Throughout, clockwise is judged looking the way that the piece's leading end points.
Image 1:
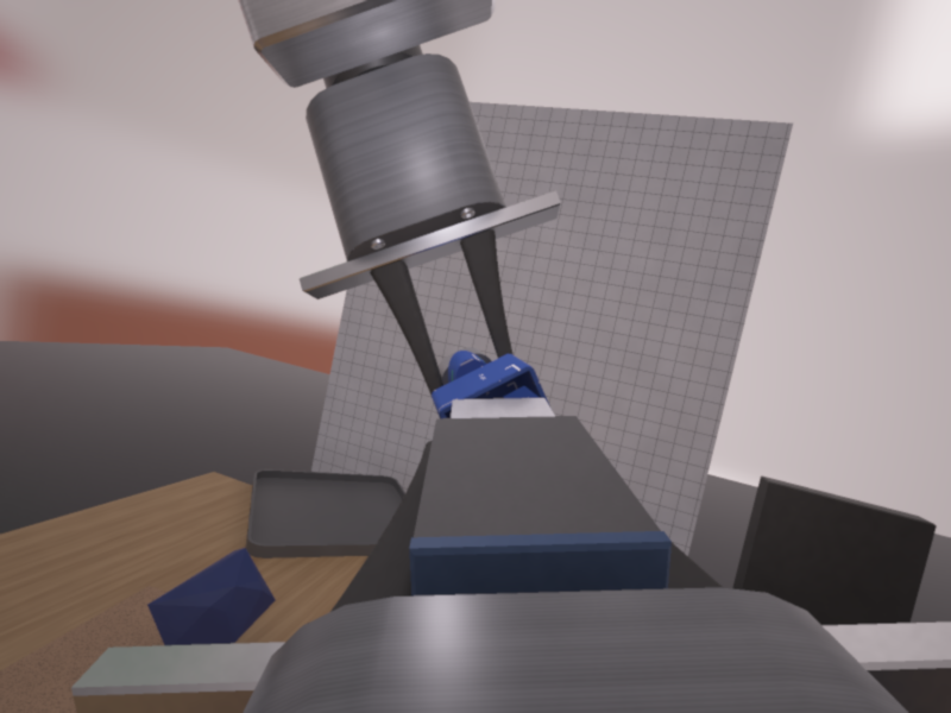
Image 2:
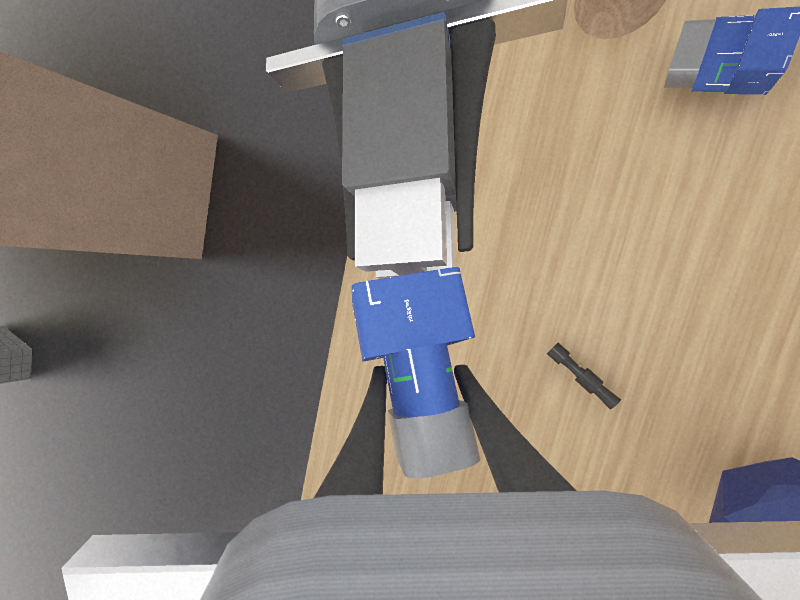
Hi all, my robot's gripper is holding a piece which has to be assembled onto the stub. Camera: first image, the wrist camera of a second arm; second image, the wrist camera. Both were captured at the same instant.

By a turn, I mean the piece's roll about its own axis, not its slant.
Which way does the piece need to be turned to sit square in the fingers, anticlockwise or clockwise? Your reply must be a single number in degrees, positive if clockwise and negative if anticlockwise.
-6
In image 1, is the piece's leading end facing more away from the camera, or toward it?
toward
